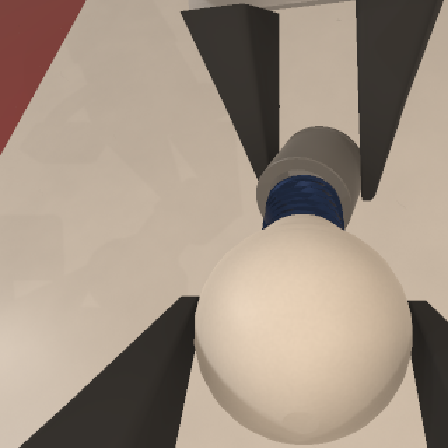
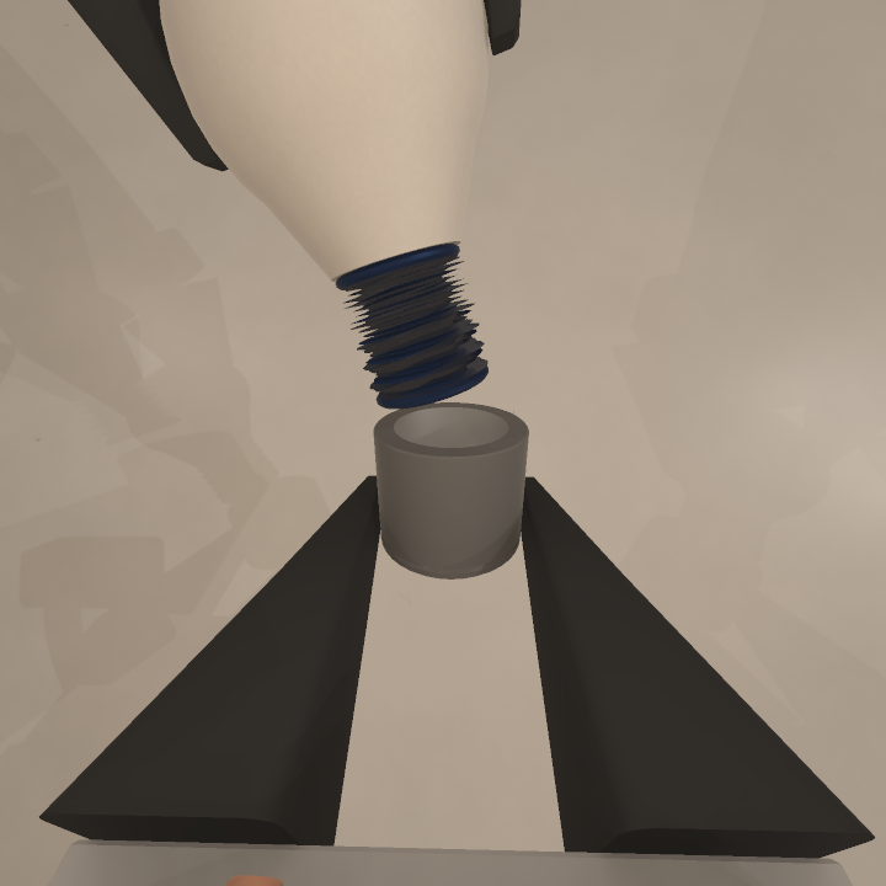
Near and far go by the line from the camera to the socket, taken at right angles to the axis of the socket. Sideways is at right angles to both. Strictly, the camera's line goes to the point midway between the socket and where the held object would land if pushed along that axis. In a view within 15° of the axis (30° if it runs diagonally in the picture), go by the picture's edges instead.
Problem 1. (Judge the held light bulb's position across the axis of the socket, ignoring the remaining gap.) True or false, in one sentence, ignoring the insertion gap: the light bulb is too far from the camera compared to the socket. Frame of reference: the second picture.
False, it is not too far from the camera.

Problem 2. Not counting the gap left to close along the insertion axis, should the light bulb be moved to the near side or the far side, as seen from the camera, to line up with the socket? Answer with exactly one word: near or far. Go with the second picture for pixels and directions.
far

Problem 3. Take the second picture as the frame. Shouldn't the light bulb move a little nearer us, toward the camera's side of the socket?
No

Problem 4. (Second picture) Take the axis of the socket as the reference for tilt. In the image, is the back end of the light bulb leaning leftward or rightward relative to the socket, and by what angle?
Leftward, 15°

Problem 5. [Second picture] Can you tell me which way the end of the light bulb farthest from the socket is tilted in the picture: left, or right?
Left

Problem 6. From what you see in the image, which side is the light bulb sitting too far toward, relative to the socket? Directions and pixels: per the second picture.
The left

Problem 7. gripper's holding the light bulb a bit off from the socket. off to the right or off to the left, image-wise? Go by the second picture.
to the left
